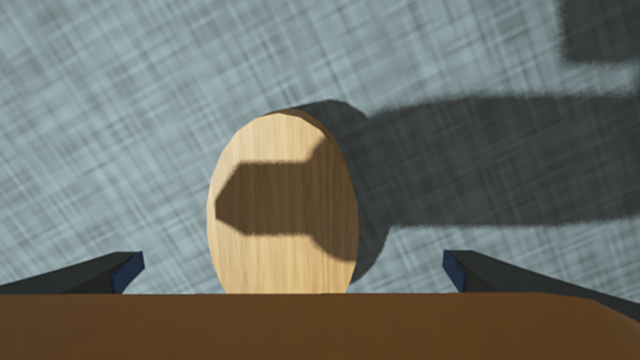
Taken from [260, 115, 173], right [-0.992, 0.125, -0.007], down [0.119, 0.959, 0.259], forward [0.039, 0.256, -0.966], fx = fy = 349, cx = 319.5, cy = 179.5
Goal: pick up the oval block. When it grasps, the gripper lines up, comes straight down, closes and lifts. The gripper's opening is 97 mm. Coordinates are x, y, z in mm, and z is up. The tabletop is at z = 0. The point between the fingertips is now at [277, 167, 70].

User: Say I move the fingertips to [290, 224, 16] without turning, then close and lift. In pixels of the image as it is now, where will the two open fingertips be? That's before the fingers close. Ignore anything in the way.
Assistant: [198, 311] and [384, 310]

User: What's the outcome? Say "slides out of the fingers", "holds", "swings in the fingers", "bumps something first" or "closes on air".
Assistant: slides out of the fingers
